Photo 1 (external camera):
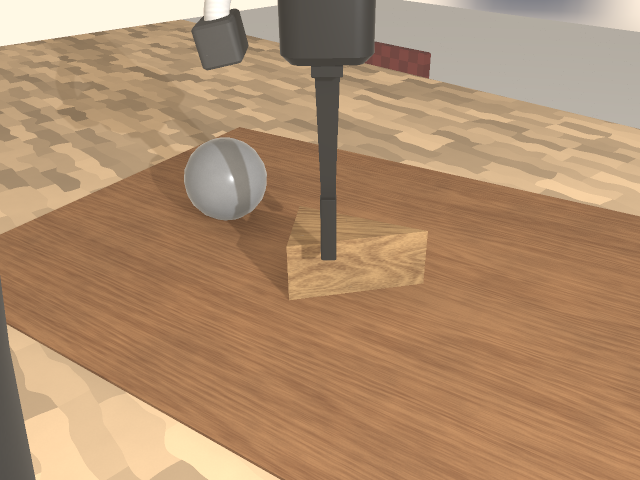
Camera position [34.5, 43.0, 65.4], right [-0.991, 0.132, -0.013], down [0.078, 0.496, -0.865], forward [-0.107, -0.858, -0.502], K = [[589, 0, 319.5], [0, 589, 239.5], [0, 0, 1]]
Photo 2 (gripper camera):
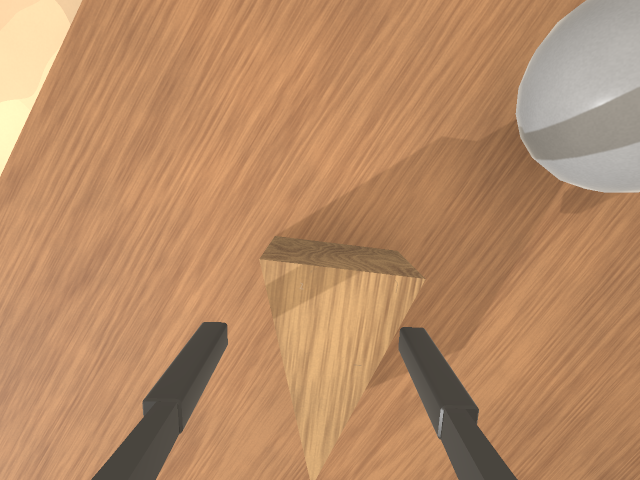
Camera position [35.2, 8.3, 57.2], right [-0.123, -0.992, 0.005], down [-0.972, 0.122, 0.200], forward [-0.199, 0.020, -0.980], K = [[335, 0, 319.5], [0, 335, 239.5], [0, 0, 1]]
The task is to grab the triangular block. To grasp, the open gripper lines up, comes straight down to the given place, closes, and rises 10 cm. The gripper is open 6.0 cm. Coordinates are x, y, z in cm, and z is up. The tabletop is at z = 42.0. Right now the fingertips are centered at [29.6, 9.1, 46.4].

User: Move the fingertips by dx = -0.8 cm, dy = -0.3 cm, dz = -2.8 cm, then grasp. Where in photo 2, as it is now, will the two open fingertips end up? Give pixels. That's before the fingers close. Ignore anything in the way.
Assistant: [254, 319] and [391, 323]

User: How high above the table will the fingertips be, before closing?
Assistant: 1.5 cm

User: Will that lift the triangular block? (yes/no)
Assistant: yes

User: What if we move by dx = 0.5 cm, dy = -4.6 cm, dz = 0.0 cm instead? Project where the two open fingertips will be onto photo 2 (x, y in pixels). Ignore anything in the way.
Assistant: [356, 306] and [529, 311]

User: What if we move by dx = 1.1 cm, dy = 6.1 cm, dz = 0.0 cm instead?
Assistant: [48, 326] and [221, 330]

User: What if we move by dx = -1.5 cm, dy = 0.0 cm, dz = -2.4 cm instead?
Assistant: [248, 340] and [388, 344]

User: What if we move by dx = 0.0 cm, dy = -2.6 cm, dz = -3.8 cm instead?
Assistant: [305, 288] and [435, 292]

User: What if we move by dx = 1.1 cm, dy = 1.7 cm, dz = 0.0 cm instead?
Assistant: [173, 310] and [347, 314]
